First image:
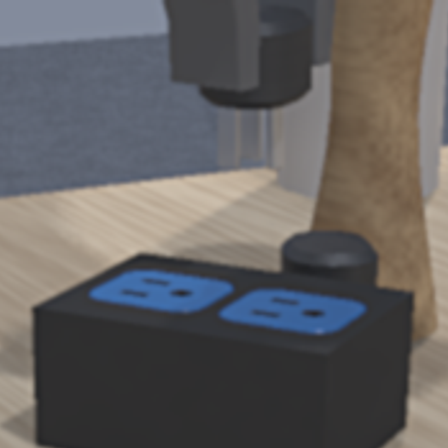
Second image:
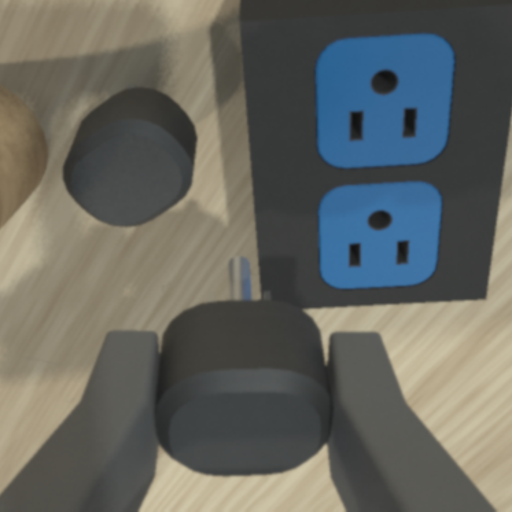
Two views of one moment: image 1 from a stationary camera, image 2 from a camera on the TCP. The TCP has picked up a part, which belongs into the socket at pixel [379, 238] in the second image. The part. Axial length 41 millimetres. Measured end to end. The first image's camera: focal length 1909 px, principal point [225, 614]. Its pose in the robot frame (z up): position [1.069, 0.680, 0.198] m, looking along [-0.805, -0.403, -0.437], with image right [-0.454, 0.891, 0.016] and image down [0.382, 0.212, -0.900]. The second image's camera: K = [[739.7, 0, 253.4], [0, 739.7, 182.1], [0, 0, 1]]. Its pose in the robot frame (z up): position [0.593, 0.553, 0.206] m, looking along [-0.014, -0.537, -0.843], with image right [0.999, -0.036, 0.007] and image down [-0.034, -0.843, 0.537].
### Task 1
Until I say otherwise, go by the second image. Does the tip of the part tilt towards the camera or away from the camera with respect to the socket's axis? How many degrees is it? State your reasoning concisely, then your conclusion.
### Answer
Tip at [238, 283]
30 mm back along its center line: [243, 386]
If it were straight, that would be at [237, 386]
The difference has a component of 1.2 px away from the camera
At about 3.69 px/mm, that's 1.2 / 3.69 = 0.3 mm
Its back end leans asin(0.3 / 30) = 1° that way, so its tip points towards the camera
Answer: towards, 1 degree

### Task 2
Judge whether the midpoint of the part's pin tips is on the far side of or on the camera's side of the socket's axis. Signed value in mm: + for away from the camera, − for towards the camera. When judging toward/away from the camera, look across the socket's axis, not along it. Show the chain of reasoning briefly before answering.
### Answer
The second image: tip at [238, 283], socket at [379, 238]
The first image: tip at [255, 165], socket at [162, 290]
Let g be the gap along the axis, d the offset away from the second image's camera, and s the offset to the right in the second image
s ≈ -35.0 mm
In the second image it looks 2.7 mm out along the axis: 0.62 g + 0.78 d + 0.11 s = 2.7
In the first image it looks 34.6 mm out along the axis: 0.96 g + 0.11 d - 0.26 s = 34.6
Solving: g = 28.2 mm, d = -14.0 mm
Answer: -14.0

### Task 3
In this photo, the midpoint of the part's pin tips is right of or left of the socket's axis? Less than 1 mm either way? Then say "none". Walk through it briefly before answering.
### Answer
Tip at [238, 283], socket at [379, 238]
Gap along the axis ≈ 28.2 mm
Pushed straight in, it lands at [239, 211]
Its miss has a component of 135.0 px left
Scale that way ≈ 3.86 px/mm
Offset = 135.0 / 3.86 = 35.0 mm
Answer: left

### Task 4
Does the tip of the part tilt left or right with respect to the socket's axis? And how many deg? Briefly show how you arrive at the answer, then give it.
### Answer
Tip at [238, 283]
30 mm back along its center line: [243, 386]
If it were straight, that would be at [237, 386]
The difference has a component of 5.8 px right
At about 5.22 px/mm, that's 5.8 / 5.22 = 1.1 mm
Its back end leans asin(1.1 / 30) = 2° that way, so its tip points left
Answer: left, 2 degrees
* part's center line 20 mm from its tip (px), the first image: [255, 93]
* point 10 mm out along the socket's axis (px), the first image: [162, 254]
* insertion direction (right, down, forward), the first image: [-0.02, 0.90, 0.44]
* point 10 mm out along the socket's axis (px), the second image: [385, 262]
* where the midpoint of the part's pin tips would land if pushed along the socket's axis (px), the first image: [253, 264]
